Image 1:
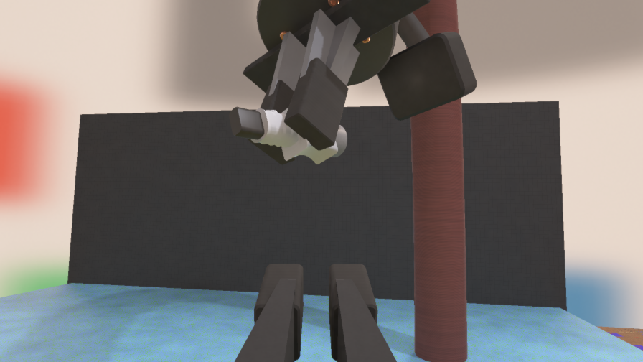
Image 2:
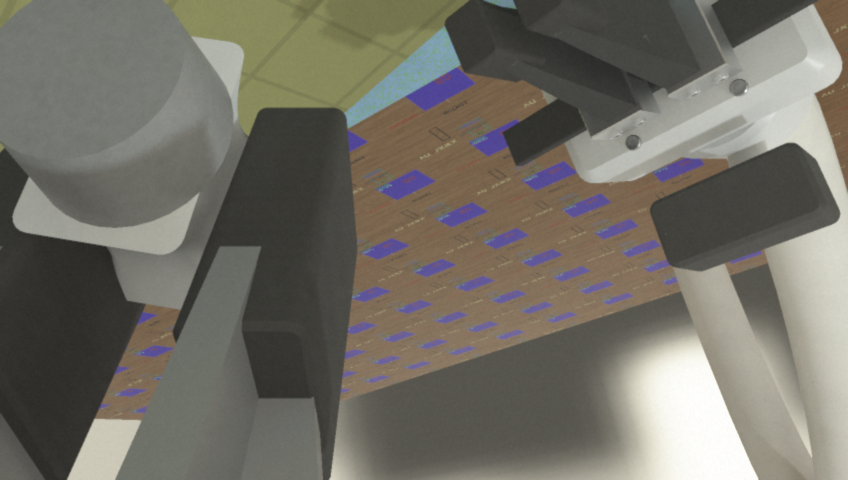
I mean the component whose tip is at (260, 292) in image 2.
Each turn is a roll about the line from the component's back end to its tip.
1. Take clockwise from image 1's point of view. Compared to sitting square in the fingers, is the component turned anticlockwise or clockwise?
Anticlockwise
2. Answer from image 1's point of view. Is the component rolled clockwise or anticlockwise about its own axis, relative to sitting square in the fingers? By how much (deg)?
Anticlockwise, 10 deg
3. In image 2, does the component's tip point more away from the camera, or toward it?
Away
